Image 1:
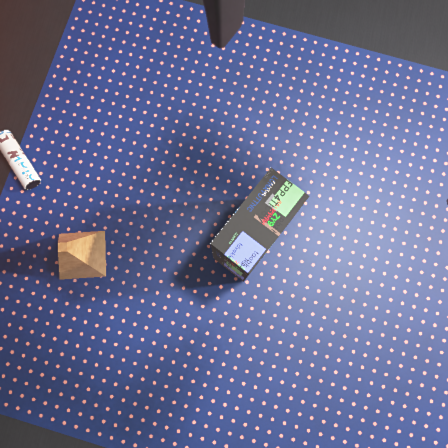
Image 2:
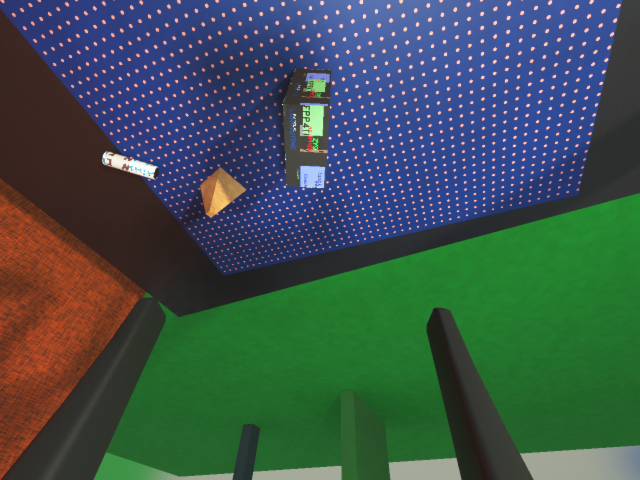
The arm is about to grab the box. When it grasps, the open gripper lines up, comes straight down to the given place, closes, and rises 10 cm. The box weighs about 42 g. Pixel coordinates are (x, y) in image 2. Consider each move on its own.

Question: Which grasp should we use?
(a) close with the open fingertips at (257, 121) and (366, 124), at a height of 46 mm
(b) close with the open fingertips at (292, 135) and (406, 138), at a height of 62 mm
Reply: (a)

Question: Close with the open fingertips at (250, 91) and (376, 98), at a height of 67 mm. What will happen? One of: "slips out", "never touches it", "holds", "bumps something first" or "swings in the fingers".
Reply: holds

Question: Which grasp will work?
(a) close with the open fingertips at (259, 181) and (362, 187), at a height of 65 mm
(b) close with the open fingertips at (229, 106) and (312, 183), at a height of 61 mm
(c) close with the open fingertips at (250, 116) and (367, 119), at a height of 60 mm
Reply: (c)

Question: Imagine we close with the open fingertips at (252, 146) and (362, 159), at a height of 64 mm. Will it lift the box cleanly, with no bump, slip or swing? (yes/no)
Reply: yes

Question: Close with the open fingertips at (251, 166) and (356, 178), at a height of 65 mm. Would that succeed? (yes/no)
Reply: yes

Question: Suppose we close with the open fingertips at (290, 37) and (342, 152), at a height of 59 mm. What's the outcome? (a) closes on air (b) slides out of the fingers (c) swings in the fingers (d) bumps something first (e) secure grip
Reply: b

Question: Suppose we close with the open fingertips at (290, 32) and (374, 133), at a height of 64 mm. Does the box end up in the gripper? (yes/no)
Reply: no
